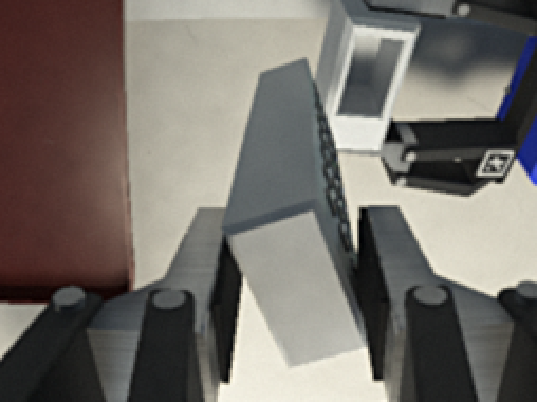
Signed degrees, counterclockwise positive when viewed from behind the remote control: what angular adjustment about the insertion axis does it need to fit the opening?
-27
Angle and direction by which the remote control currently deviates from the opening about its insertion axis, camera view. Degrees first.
27° counterclockwise
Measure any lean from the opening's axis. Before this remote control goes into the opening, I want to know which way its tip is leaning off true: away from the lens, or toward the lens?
Away from the lens
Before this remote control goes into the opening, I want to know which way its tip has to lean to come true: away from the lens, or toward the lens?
Toward the lens
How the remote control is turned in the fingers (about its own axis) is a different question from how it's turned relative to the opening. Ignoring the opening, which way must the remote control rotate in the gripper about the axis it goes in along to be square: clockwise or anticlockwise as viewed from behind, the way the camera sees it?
clockwise
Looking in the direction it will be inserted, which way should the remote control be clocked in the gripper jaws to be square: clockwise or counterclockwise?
Clockwise
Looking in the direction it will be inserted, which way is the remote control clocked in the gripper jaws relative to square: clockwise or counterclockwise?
Counterclockwise
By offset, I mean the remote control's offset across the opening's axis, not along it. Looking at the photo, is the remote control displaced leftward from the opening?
Yes
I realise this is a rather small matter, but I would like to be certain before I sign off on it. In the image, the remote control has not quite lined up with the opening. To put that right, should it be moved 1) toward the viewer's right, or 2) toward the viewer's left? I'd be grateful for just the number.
1
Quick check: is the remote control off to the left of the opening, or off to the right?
It's off to the left.
